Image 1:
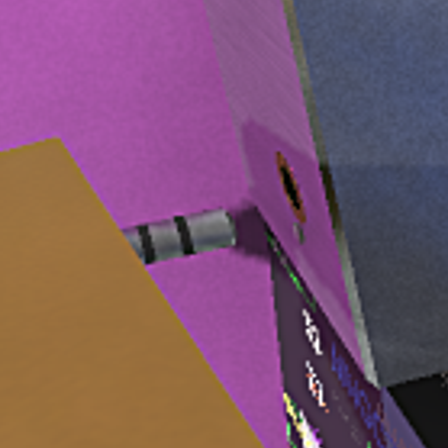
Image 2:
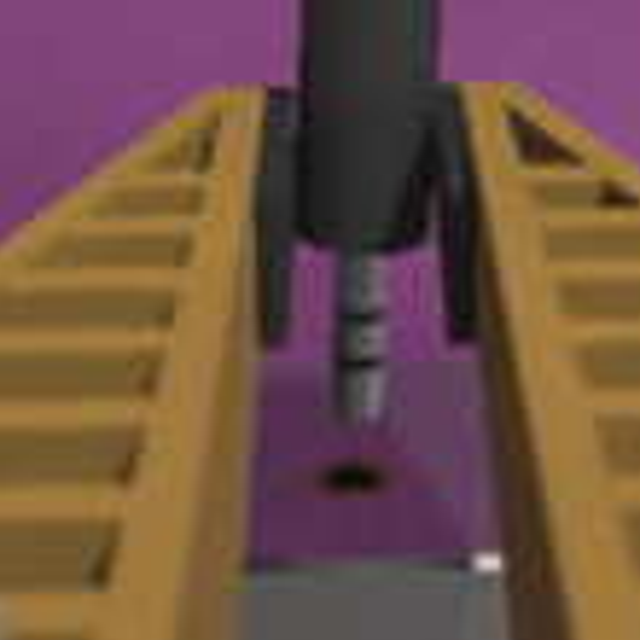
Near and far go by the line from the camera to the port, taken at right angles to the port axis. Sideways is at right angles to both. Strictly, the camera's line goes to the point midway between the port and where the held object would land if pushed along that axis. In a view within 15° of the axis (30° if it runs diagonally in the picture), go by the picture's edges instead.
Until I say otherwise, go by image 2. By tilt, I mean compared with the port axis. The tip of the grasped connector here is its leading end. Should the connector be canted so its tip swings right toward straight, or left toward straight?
Right

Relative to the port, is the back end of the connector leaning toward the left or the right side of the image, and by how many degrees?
Toward the right side, 3.2 degrees

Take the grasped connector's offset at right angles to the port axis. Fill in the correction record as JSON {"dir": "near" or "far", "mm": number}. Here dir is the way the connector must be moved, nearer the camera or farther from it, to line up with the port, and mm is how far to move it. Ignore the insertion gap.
{"dir": "far", "mm": 3.9}

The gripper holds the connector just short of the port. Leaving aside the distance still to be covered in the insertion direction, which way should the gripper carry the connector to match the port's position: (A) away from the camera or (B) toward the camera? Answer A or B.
A
